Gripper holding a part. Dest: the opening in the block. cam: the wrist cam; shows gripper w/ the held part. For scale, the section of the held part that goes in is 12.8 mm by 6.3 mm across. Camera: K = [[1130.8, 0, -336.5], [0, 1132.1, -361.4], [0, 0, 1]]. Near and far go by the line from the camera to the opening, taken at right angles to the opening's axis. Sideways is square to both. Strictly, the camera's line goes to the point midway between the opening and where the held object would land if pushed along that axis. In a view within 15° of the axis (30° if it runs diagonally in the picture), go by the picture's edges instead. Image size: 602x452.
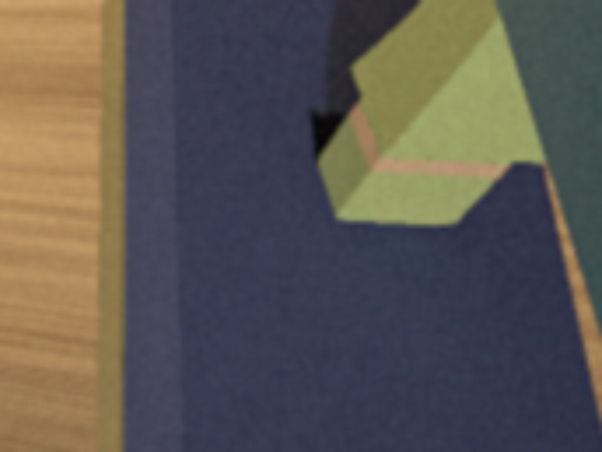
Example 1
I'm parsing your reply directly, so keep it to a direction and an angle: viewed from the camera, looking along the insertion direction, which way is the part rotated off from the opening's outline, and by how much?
counterclockwise 10°
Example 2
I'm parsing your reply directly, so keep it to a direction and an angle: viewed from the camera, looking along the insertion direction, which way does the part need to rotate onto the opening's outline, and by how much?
clockwise 10°
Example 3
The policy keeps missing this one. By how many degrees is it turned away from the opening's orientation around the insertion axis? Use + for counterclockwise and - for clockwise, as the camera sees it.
10°
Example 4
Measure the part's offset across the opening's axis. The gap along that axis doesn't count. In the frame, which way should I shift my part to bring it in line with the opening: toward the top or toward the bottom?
top
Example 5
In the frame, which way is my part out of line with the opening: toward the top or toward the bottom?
bottom
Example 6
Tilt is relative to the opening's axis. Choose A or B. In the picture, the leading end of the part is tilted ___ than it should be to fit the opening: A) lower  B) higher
A
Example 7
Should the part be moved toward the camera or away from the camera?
away from the camera
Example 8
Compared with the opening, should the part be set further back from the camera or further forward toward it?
Further back
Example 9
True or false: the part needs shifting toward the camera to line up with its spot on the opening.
False
